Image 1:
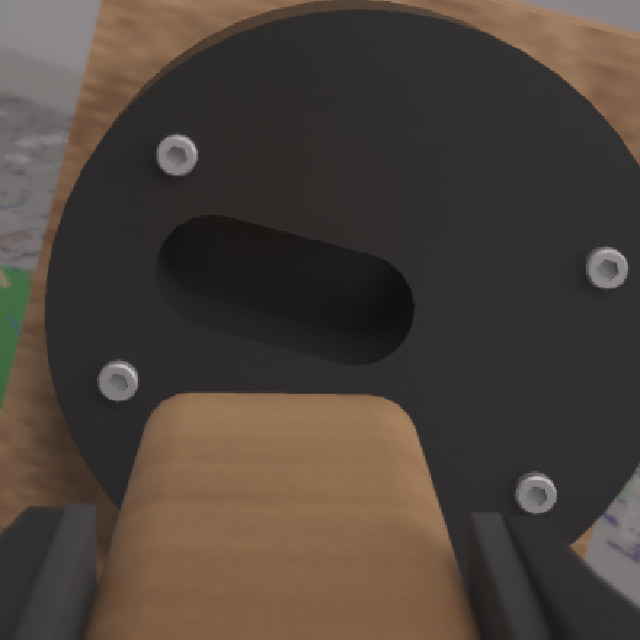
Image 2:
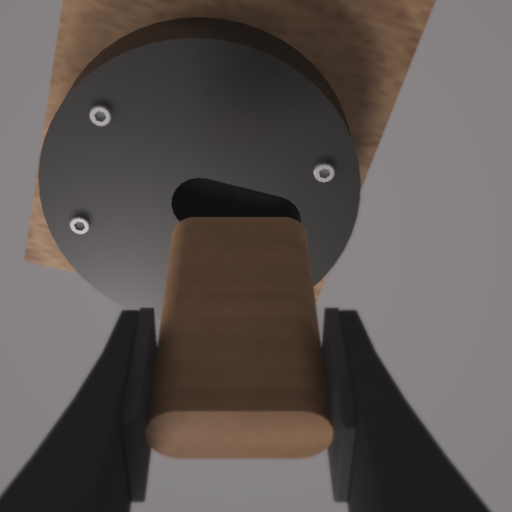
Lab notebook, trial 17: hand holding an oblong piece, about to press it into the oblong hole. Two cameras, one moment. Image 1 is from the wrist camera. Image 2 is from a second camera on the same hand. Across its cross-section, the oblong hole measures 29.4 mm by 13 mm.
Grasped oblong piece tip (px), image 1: (279, 442)
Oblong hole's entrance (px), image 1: (284, 290)
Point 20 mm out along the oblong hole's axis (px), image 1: (288, 351)
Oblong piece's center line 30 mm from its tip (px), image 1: (280, 596)
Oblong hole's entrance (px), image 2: (236, 213)
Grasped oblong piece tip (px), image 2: (239, 237)
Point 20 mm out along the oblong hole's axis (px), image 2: (234, 260)
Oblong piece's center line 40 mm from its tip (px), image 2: (239, 387)
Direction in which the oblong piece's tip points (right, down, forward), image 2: [0.00, -0.56, 0.83]
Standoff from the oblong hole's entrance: 23.8 mm
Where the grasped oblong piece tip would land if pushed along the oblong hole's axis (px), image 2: (240, 182)
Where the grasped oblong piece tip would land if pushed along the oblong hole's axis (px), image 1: (276, 355)

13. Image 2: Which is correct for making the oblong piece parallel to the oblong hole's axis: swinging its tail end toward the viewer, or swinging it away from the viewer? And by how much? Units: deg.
Toward, 3.0 degrees

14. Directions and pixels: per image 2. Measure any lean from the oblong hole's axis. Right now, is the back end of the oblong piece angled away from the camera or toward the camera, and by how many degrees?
Away from the camera, 3.0 degrees

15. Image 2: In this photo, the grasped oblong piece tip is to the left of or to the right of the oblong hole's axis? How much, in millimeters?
Right, 0.7 mm

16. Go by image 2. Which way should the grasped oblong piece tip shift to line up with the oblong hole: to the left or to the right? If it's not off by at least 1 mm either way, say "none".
none

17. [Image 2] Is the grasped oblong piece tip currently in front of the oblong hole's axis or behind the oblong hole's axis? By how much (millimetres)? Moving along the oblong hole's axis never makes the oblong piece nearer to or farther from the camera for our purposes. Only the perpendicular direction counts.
In front, 7.6 mm

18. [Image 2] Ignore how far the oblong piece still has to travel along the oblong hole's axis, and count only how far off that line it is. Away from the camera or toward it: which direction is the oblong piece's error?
Toward the camera.

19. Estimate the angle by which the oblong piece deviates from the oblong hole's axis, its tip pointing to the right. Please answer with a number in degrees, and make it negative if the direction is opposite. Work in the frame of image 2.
-0.8

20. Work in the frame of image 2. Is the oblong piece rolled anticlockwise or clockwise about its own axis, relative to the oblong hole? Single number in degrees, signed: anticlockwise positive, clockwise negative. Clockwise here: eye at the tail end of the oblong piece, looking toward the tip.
15.1

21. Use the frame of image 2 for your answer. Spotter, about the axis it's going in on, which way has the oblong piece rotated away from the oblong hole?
Counterclockwise
